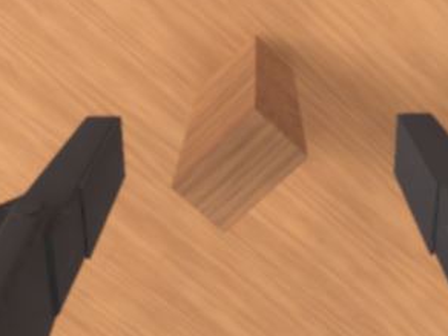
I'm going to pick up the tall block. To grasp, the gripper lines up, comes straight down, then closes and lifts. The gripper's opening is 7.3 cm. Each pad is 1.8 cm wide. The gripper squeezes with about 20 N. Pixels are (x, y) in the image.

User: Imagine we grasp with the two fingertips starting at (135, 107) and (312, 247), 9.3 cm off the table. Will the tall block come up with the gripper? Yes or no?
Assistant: No
